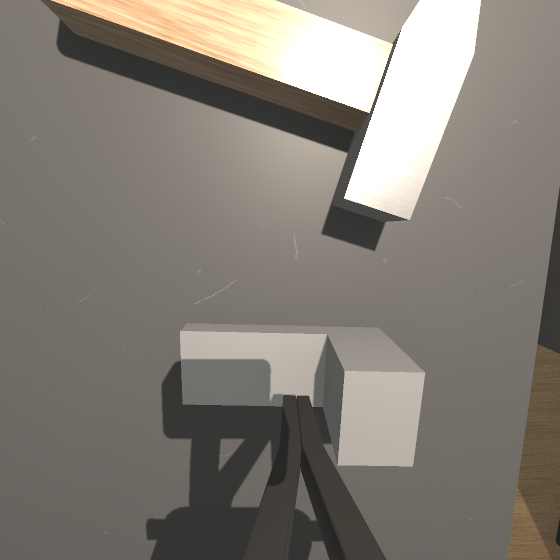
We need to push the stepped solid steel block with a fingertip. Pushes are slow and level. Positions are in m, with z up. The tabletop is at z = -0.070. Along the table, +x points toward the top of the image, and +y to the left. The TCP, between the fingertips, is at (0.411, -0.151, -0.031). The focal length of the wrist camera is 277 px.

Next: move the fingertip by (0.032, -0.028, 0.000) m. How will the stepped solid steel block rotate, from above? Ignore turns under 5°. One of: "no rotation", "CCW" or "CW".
CW

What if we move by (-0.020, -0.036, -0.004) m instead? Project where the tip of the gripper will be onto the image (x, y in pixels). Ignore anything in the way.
(369, 438)

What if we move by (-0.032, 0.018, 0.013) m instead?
(254, 493)
